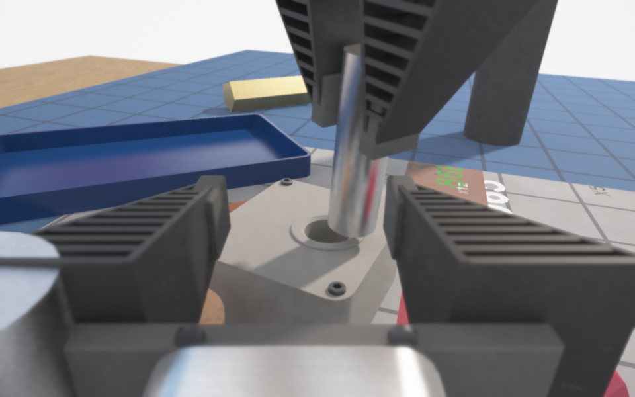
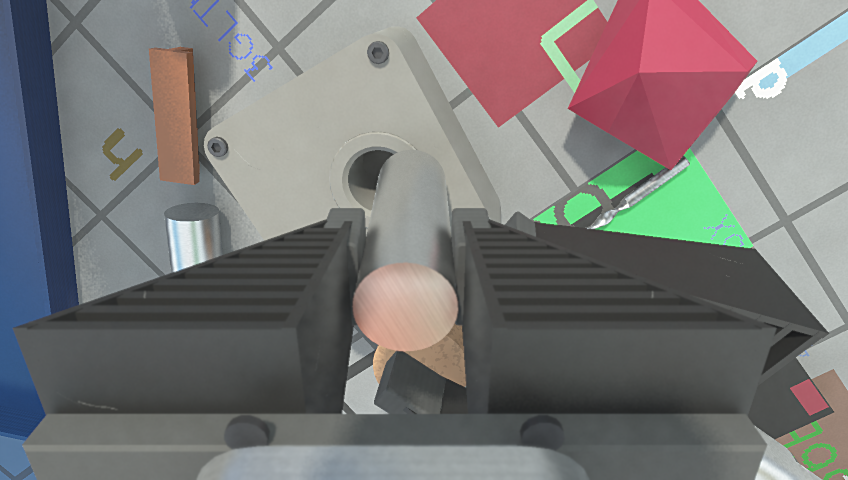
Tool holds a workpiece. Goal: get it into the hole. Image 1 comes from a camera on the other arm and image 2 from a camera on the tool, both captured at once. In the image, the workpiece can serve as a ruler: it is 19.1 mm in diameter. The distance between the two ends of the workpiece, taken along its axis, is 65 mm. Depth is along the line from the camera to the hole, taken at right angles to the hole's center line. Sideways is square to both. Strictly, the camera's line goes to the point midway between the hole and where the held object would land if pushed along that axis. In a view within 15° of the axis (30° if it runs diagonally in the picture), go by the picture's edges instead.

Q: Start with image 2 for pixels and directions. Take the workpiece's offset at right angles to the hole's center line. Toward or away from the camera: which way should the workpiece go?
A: Away from the camera
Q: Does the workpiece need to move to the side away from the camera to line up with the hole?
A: Yes
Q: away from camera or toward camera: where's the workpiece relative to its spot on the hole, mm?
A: toward camera, 7.7 mm
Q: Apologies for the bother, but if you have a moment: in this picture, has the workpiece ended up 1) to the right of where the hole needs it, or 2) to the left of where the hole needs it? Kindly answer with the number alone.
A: 1
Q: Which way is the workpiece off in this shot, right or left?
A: It's off to the right.
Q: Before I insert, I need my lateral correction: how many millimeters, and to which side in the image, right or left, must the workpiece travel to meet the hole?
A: 8.3 mm, left
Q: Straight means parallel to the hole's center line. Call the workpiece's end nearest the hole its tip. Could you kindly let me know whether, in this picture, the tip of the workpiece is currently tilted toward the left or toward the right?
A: The tip is tilted toward the left.
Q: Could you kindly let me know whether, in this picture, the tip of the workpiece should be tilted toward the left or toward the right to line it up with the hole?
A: The tip should be tilted toward the right.
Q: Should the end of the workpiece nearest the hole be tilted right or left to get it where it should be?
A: right
